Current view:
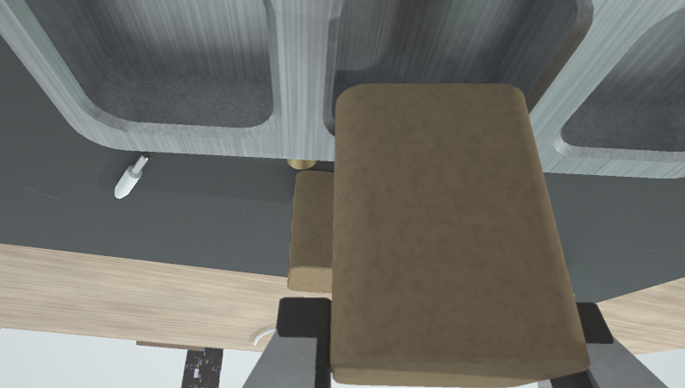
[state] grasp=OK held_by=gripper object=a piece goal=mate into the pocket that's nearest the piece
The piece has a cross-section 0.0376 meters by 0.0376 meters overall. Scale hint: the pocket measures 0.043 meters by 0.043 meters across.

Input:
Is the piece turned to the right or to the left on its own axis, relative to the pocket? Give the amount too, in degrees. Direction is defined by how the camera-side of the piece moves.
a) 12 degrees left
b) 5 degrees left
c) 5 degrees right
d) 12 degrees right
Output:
b
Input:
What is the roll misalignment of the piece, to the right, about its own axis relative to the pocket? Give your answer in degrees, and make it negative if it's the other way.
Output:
-5
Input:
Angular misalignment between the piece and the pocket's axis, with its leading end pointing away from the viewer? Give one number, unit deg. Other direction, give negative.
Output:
0
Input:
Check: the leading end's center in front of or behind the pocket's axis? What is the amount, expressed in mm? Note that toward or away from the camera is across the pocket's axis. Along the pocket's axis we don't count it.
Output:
behind, 12.0 mm
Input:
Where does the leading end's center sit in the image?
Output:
(417, 141)
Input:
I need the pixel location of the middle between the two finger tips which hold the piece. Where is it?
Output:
(433, 310)
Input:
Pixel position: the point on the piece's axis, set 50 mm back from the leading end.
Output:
(438, 372)
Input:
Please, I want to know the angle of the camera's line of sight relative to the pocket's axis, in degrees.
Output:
47 degrees
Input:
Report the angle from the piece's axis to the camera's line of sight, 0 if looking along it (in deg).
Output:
54 degrees
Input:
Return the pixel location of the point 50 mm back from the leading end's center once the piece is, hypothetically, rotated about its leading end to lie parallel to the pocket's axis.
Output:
(438, 372)
